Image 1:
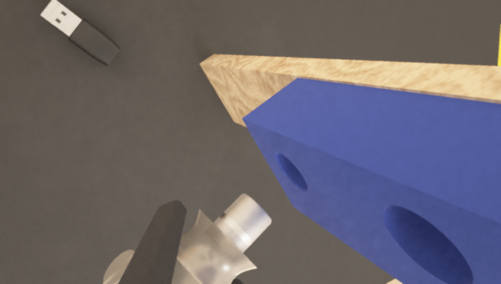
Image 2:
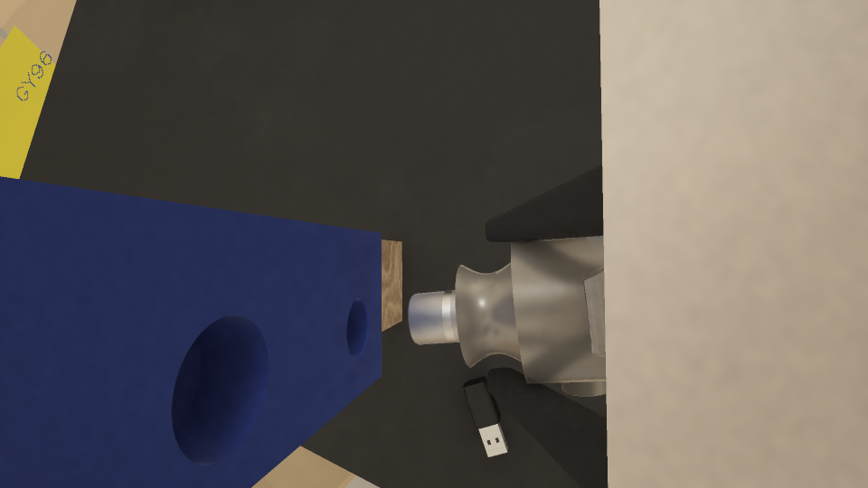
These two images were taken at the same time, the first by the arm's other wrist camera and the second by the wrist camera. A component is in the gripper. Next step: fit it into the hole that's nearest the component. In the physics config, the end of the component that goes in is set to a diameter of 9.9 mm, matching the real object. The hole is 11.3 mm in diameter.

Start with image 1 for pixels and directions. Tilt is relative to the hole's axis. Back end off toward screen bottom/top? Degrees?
Toward screen bottom, 7°
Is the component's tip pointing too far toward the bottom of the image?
No
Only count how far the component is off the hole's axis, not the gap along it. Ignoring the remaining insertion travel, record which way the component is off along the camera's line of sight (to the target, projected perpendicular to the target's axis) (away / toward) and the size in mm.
Away, 1.3 mm
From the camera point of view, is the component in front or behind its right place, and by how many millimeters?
Behind, 1.3 mm
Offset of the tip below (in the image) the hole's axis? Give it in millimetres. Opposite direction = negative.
1.6
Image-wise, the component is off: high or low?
Low
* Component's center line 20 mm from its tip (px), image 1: [197, 269]
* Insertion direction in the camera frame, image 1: [0.78, -0.59, 0.22]
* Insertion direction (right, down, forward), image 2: [-0.98, 0.01, 0.20]
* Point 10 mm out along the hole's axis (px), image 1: [259, 197]
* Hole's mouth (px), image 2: [358, 327]
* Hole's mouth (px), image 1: [290, 171]
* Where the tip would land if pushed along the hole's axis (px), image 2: [359, 317]
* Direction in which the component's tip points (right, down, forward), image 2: [-0.96, 0.12, 0.25]
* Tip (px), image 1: [257, 207]
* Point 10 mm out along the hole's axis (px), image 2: [406, 329]
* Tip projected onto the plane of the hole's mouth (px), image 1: [293, 177]
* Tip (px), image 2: [415, 319]
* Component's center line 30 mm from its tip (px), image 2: [575, 306]
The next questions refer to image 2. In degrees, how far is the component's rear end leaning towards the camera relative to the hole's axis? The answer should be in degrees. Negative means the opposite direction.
4
